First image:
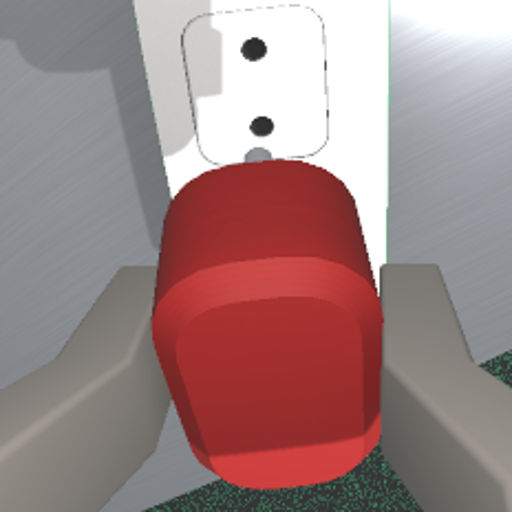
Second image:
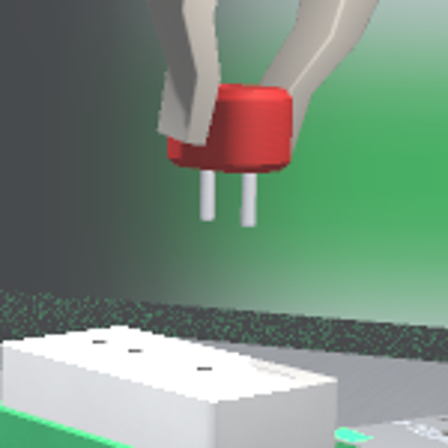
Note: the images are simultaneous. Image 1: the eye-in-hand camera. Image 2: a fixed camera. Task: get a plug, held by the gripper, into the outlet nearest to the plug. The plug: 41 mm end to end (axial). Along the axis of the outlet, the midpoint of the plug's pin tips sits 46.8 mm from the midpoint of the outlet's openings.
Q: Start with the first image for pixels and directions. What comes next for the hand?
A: It's lined up and straight, so slide it straight in.
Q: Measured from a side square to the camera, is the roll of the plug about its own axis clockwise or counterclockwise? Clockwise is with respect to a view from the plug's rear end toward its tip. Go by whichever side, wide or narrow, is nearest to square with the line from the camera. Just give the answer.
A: Counterclockwise
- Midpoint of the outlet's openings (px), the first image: (258, 89)
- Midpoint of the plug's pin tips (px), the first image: (264, 208)
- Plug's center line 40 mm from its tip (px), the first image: (278, 403)
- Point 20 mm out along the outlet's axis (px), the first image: (259, 130)
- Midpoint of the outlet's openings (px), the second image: (224, 374)
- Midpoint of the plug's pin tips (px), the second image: (227, 223)
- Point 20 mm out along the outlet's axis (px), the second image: (225, 310)
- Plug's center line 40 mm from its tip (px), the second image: (229, 89)
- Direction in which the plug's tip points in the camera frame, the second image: [0.00, 0.97, 0.25]
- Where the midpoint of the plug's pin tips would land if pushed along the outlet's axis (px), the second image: (224, 374)
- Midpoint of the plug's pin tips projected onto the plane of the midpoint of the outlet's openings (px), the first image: (258, 89)
